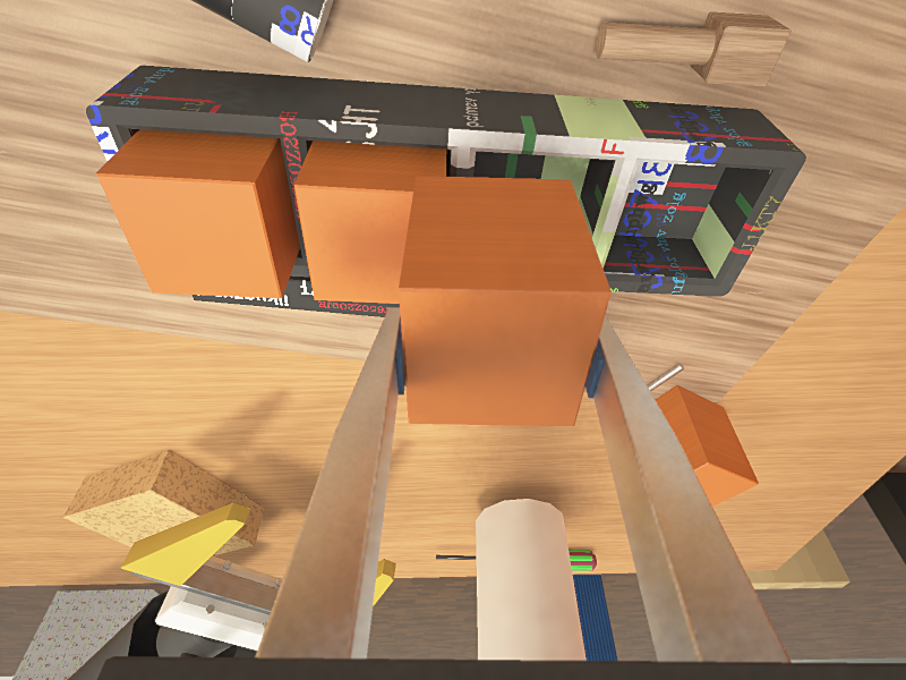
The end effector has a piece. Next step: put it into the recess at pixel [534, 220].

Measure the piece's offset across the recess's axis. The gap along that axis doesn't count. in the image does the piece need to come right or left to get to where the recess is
right

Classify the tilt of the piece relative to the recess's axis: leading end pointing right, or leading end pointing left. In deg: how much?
0°

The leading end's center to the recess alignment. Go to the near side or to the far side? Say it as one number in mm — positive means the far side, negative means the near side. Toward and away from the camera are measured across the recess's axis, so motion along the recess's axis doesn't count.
11.4

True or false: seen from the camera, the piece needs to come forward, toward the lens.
False

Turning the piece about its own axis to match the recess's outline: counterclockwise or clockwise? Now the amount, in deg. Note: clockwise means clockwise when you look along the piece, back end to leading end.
clockwise, 3°

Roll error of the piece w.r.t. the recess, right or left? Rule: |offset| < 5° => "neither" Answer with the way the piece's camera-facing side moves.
neither

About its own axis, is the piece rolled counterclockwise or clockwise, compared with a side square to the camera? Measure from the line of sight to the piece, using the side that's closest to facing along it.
clockwise

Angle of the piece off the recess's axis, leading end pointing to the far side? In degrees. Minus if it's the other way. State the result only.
3

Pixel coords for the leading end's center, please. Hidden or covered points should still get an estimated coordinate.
(488, 244)

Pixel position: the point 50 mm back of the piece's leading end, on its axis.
(497, 360)

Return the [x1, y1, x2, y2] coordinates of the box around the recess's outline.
[464, 153, 617, 275]

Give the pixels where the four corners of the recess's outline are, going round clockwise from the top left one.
(475, 153), (617, 162), (582, 275), (464, 269)

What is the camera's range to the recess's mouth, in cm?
18.4 cm

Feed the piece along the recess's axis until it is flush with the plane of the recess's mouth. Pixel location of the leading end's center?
(484, 200)
